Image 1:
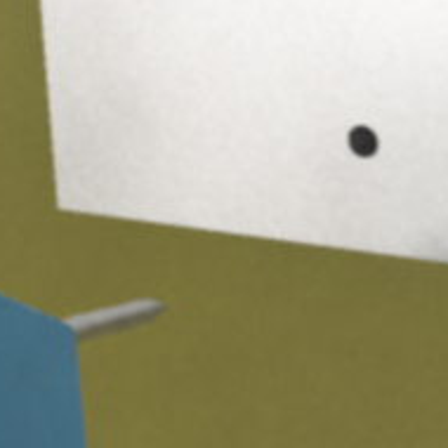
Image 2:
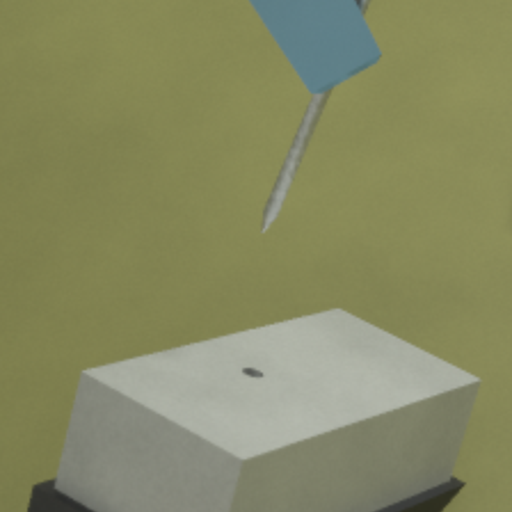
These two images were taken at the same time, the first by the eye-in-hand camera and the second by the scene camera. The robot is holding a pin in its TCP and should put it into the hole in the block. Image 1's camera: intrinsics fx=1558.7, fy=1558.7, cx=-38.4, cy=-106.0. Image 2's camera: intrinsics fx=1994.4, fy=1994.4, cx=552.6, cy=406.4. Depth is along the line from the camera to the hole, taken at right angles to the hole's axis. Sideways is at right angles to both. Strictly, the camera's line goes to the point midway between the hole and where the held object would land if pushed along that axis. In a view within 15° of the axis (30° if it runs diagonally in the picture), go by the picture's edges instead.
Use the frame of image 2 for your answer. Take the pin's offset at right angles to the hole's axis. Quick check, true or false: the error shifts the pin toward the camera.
False

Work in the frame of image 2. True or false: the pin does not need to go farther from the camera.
True

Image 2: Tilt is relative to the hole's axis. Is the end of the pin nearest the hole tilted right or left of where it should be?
left

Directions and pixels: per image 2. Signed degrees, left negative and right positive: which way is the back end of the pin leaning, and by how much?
+8°

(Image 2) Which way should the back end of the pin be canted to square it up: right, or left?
It should be canted left.

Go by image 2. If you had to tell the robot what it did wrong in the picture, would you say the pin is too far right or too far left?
I'd say it's too far left.

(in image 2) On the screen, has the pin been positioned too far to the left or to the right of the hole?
It has been positioned too far to the left.

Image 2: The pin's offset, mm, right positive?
-4.4 mm

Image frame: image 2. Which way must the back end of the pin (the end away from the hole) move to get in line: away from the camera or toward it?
Away from the camera

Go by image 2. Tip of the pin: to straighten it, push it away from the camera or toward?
Toward
